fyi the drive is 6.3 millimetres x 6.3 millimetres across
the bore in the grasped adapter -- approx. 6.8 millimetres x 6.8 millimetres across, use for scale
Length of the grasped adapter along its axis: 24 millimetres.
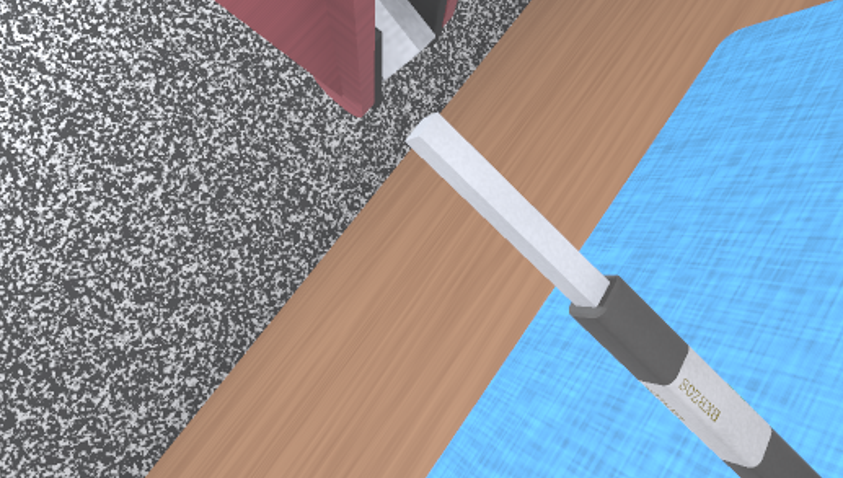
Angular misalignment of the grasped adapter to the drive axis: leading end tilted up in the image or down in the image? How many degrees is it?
Down, 7°
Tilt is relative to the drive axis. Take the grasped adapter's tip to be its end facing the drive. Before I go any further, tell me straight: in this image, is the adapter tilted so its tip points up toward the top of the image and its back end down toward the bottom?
No
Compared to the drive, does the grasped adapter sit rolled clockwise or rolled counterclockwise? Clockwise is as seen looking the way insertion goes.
Clockwise
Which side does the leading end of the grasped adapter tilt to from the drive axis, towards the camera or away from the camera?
Towards
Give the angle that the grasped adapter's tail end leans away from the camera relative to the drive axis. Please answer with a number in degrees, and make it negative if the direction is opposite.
+4
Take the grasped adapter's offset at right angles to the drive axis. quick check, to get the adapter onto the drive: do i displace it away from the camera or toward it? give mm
away from the camera, 13.5 mm
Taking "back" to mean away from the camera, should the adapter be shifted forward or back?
back
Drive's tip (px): [421, 126]
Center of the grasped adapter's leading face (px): [403, 63]
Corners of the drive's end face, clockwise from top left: [422, 118], [438, 111], [419, 135], [404, 142]
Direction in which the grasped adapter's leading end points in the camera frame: [0.63, 0.77, 0.13]
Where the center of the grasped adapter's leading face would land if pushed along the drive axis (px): [456, 115]
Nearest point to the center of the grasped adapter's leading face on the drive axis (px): [374, 81]
